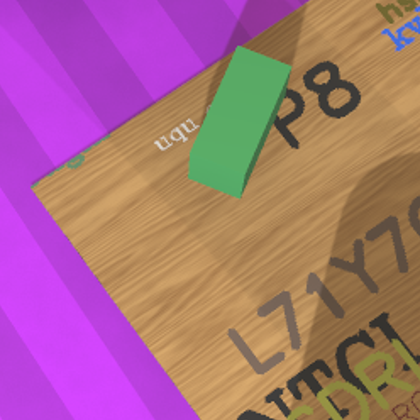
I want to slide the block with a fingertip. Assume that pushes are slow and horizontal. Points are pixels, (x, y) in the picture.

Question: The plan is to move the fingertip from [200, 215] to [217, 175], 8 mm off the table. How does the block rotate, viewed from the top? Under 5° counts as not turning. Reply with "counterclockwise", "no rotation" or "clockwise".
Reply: no rotation
